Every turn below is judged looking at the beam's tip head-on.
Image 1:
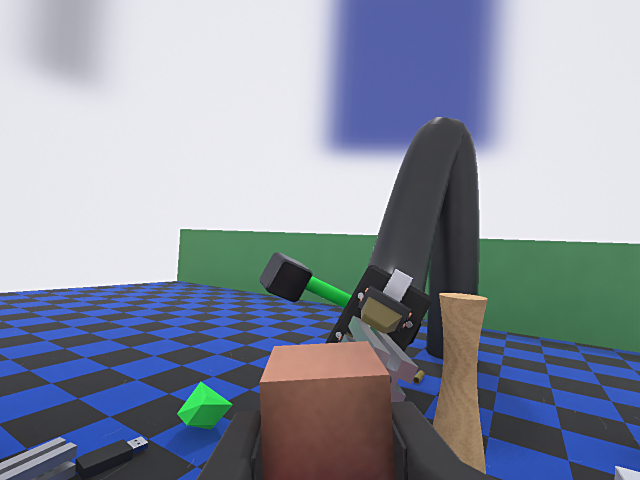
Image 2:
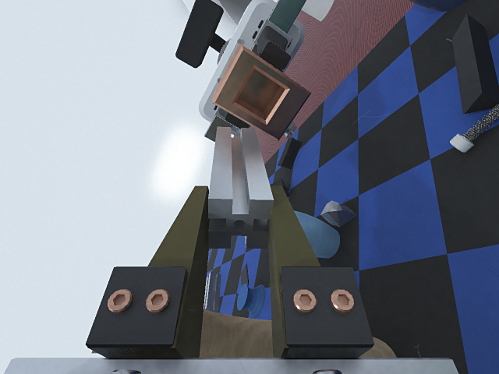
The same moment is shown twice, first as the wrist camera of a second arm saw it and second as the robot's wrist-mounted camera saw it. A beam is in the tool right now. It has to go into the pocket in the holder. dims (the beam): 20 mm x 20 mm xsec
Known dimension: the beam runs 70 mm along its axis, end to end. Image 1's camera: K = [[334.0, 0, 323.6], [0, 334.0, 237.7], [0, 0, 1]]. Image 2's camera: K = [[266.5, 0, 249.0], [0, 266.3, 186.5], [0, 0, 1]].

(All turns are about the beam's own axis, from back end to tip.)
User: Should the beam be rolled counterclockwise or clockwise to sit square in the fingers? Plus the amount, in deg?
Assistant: Clockwise, 4°
